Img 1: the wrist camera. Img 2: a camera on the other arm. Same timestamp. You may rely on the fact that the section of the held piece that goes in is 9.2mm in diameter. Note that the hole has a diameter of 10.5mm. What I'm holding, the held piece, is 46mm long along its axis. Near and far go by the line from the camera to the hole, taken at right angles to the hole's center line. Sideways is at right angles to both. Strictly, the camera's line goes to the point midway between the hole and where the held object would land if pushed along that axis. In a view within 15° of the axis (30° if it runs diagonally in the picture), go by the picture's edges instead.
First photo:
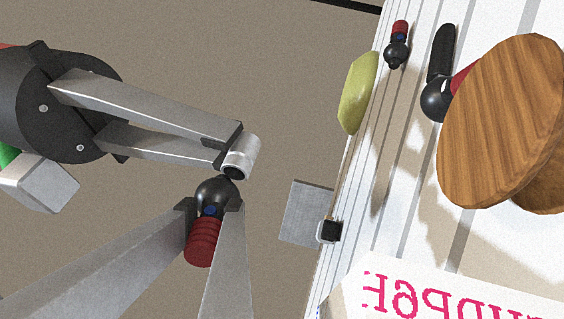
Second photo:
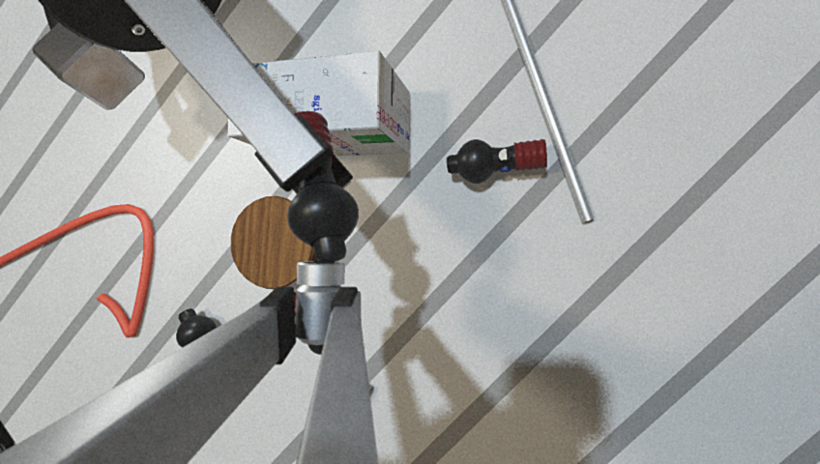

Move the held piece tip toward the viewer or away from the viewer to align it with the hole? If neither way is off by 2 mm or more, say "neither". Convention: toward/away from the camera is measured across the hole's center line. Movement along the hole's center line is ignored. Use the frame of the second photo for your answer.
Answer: away

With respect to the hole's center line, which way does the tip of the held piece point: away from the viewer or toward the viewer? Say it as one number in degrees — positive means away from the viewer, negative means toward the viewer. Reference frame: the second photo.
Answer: -18.3

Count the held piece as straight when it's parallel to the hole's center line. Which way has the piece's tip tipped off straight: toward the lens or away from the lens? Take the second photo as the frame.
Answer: Toward the lens, by 18.3°.

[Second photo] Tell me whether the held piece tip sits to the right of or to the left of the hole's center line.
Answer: right

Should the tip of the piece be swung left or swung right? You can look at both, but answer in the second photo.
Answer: It should be swung left.

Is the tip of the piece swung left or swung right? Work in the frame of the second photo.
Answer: It's swung right.

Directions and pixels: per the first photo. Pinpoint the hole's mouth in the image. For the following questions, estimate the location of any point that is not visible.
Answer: (234, 173)

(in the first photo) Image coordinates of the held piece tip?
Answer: (223, 180)

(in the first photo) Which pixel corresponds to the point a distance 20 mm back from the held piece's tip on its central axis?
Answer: (215, 207)

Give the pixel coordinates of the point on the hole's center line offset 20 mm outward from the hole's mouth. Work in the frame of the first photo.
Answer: (218, 208)

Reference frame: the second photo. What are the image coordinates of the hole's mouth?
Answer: (321, 262)

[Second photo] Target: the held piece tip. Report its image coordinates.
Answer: (332, 258)

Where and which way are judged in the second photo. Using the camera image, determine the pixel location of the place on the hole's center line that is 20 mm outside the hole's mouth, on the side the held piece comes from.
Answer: (323, 198)

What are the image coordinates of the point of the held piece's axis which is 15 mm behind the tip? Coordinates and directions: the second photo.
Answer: (322, 211)

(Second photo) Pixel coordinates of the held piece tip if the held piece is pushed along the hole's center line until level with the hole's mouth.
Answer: (332, 264)

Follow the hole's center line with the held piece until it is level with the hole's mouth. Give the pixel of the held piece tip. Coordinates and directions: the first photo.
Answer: (224, 177)
